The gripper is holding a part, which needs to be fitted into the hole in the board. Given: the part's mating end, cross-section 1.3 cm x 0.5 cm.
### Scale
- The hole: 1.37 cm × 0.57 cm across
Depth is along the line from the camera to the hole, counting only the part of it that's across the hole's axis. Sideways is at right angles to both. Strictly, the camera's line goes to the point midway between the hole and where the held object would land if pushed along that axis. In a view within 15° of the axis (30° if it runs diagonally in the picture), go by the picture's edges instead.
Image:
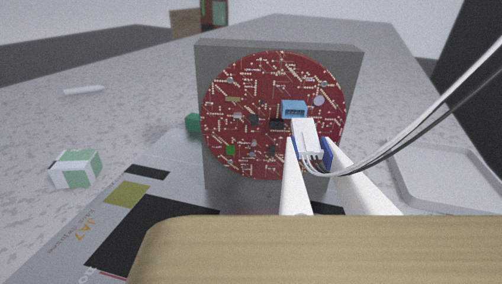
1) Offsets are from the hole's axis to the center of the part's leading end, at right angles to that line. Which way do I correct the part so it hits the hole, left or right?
left
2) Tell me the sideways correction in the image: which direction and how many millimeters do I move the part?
Left, 2.6 mm
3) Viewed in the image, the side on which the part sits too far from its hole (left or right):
Right
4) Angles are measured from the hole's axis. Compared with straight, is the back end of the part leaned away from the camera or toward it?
Away from the camera
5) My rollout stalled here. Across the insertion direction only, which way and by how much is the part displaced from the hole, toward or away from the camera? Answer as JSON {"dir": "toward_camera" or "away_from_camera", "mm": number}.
{"dir": "toward_camera", "mm": 5.9}
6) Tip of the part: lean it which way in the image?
Left
